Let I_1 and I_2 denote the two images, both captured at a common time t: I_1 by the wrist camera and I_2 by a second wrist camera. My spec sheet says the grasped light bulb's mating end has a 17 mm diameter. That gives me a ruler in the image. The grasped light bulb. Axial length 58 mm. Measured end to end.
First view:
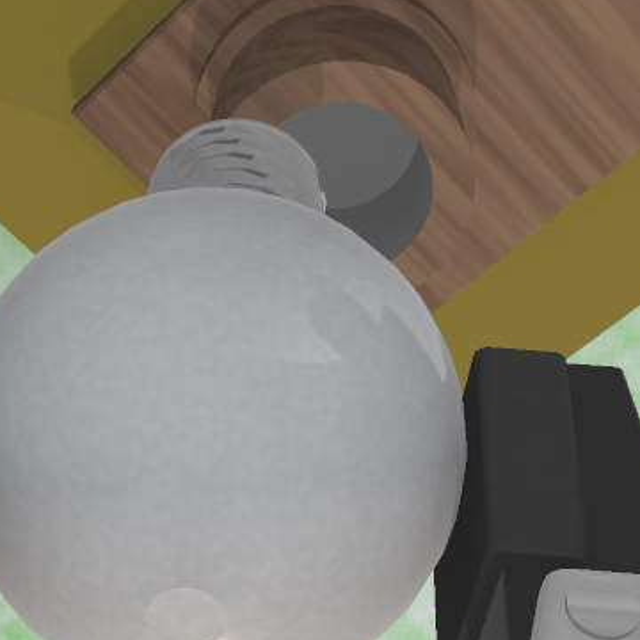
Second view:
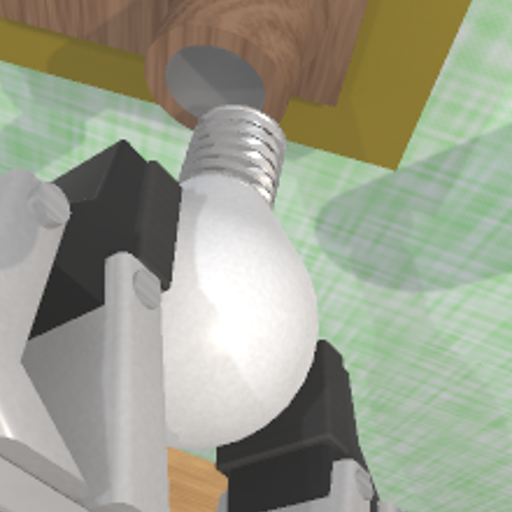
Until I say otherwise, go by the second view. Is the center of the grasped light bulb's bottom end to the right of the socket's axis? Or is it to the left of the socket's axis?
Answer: Right

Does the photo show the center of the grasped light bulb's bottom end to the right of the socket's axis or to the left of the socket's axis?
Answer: Right

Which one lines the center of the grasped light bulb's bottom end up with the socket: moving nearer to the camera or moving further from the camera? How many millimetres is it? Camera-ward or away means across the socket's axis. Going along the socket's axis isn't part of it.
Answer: Nearer, 6.1 mm

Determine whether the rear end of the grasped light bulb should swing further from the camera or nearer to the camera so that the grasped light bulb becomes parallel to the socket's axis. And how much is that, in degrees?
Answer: Further, 4°

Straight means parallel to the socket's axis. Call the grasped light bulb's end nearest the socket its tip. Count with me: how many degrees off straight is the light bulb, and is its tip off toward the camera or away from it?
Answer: 4 degrees, away from the camera.

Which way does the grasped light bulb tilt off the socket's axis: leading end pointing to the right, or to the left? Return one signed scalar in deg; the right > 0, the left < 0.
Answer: -5

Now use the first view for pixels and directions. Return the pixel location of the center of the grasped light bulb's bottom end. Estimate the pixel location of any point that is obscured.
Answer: (236, 195)

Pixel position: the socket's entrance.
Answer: (338, 192)

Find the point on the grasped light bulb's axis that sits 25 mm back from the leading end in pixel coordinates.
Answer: (219, 340)

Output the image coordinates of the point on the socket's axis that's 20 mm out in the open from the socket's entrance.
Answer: (344, 283)

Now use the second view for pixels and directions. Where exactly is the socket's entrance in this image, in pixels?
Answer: (214, 87)

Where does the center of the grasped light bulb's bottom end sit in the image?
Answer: (240, 137)

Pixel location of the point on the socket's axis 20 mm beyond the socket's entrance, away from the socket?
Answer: (177, 174)

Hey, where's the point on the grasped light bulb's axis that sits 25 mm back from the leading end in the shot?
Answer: (210, 248)

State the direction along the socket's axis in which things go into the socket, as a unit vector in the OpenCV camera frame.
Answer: [0.33, -0.82, 0.46]

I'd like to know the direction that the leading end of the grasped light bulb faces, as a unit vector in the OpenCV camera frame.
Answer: [0.24, -0.82, 0.51]

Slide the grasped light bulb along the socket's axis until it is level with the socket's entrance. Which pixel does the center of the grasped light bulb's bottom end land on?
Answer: (245, 125)

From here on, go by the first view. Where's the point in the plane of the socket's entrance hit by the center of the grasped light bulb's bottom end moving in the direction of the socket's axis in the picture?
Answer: (237, 183)
